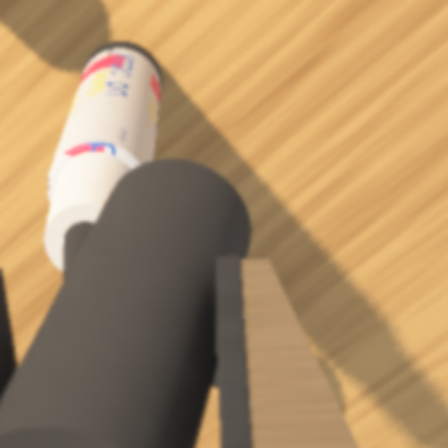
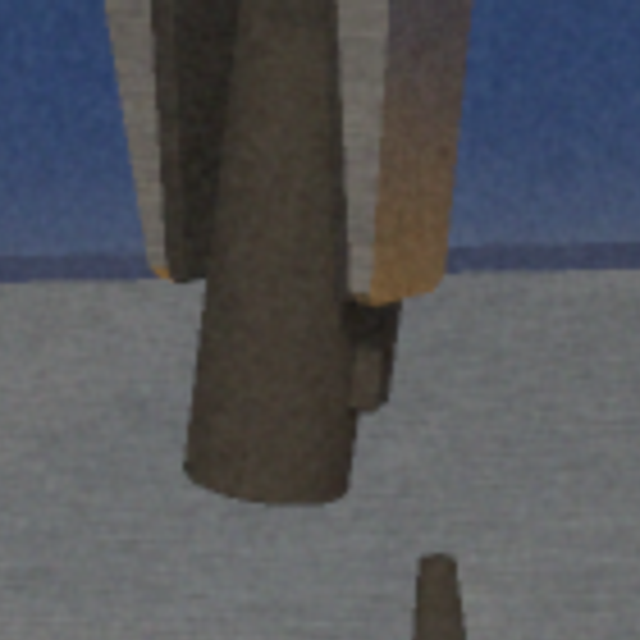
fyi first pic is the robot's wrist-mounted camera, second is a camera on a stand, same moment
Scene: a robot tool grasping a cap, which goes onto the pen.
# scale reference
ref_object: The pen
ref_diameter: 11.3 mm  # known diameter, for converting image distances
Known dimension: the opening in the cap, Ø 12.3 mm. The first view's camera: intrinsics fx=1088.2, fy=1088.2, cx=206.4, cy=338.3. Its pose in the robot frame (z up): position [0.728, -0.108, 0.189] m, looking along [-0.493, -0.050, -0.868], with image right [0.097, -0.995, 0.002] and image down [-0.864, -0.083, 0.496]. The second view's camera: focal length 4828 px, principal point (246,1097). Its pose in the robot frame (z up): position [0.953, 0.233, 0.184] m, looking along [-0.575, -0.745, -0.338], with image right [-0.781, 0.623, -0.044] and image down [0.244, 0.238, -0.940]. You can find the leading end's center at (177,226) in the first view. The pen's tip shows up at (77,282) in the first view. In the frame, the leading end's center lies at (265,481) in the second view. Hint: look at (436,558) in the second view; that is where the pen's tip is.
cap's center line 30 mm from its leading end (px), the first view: (109,402)
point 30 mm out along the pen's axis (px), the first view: (43,433)
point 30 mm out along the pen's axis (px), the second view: (426,232)
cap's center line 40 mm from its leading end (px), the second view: (321,47)
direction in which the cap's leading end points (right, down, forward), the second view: [-0.12, 0.91, 0.40]
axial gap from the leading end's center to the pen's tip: 0.0076 m
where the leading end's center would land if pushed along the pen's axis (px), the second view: (269,562)
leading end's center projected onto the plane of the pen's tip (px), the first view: (179,197)
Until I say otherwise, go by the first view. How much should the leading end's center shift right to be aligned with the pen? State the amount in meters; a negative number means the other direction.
-0.0098
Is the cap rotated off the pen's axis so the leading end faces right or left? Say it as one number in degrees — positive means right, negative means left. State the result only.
+8
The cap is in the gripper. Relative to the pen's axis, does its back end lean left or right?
left
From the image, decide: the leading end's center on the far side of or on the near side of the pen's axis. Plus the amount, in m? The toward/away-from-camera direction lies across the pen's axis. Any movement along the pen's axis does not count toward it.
near side, 0.0120 m
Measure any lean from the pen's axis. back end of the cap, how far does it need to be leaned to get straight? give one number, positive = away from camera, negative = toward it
-6°
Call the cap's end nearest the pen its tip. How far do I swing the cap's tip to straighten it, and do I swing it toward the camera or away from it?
6°, away from the camera
